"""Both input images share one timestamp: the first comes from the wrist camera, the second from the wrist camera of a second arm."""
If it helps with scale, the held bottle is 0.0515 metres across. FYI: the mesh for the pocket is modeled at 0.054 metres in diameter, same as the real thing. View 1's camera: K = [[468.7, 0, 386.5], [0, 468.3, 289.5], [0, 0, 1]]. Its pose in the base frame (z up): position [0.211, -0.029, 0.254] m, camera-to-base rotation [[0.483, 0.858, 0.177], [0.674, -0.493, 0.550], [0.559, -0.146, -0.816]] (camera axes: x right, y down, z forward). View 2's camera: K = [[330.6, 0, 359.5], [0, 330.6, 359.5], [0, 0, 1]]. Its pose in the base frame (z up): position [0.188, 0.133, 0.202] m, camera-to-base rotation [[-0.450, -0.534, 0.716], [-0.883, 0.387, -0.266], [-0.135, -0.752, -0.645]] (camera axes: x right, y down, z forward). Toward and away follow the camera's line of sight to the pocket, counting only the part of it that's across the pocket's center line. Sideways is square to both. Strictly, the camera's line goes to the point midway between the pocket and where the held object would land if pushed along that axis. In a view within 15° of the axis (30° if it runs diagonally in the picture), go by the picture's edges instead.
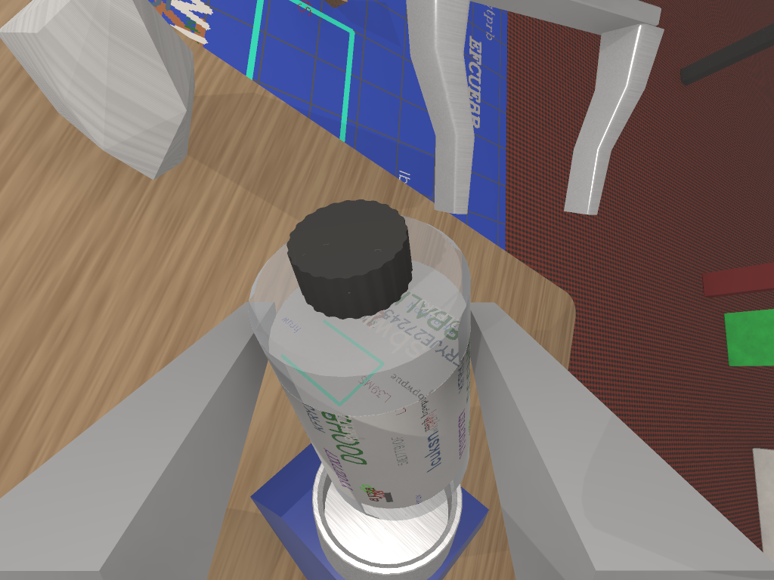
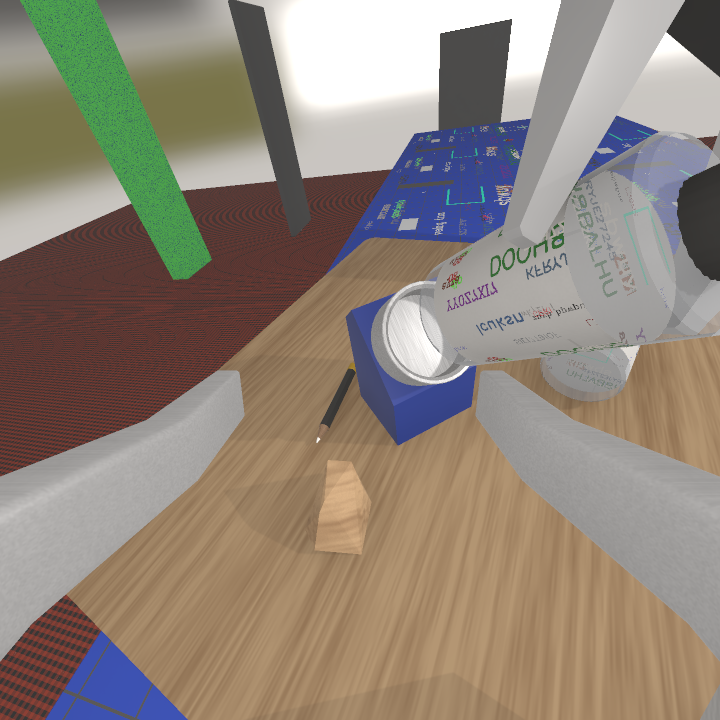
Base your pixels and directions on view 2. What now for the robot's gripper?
Swing the held bottle's rear end 4° toward the top of the picture and 8° nearer to the camera, pivoting on its leading end. Shift the held bottle 2.2 mm toward the bottom of the picture and 1.5 mm further from the camera. Then push it straight in.
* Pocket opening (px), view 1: (387, 490)
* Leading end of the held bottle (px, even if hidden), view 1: (397, 447)
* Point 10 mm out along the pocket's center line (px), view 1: (388, 479)
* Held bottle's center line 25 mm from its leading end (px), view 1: (389, 412)
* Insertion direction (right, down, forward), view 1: [-0.02, 0.73, 0.68]
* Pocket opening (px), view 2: (432, 331)
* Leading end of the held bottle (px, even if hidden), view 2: (462, 313)
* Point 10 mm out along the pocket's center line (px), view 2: (440, 327)
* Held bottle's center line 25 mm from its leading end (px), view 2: (503, 298)
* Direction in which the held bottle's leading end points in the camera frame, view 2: [-0.39, 0.10, 0.92]
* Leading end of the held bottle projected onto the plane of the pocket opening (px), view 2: (428, 328)
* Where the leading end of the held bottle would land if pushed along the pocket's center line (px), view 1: (393, 491)
